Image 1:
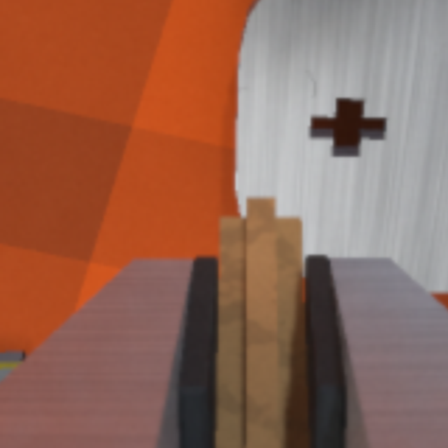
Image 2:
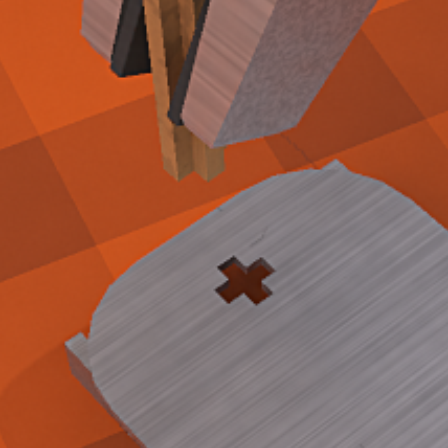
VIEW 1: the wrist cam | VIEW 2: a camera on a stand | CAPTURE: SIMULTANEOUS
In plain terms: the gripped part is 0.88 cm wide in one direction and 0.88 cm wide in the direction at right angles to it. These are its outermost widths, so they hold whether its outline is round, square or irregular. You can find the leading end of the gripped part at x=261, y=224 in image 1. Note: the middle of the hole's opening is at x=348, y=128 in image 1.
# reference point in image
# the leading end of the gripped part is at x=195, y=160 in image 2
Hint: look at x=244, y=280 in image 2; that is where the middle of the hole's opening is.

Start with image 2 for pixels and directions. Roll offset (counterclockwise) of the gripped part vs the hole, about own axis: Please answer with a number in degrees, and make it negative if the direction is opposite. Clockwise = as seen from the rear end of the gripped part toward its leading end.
2

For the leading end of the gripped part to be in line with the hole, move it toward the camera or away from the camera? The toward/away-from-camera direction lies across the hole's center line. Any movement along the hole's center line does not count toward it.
Toward

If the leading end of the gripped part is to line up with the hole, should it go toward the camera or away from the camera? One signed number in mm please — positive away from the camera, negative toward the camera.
-8.5
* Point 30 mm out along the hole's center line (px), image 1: x=361, y=317
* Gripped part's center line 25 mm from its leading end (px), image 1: x=262, y=404
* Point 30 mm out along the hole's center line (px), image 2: x=239, y=138
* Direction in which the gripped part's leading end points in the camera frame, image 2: [0.06, 0.49, 0.87]
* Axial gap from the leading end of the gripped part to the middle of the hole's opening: 16.8 mm
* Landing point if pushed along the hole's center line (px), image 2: x=201, y=236
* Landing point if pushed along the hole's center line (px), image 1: x=260, y=124

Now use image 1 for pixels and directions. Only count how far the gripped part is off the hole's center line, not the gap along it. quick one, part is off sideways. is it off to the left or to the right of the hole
to the left
